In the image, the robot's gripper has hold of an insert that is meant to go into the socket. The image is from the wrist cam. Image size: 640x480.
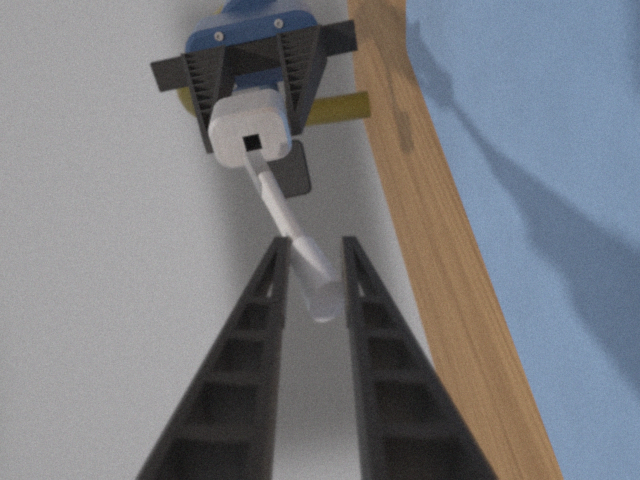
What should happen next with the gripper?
Swing the insert's back end 17 degrees left and 8 degrees toward the camera, pivoting on its tip. Roll it 11 degrees counterclockwise, as seen from its back end. Then guide it straight in.
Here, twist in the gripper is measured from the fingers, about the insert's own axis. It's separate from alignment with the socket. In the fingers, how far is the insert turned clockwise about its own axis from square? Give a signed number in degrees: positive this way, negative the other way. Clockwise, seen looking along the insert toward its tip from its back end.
+3
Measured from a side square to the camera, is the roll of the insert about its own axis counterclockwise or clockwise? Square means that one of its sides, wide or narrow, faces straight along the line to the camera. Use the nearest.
clockwise
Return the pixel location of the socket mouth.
(252, 142)
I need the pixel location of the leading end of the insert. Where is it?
(252, 157)
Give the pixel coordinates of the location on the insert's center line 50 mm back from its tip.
(306, 260)
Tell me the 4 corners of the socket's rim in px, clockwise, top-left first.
(242, 137), (258, 133), (262, 148), (246, 151)
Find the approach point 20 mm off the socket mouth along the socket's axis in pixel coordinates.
(251, 167)
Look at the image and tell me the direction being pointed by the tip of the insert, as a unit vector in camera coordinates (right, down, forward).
[-0.37, -0.63, 0.68]
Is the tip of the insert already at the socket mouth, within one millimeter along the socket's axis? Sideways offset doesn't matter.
no
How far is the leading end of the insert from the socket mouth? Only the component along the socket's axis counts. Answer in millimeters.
12.9 mm
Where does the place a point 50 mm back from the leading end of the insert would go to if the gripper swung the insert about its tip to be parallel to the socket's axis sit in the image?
(249, 241)
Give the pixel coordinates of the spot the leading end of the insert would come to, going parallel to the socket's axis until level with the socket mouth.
(252, 142)
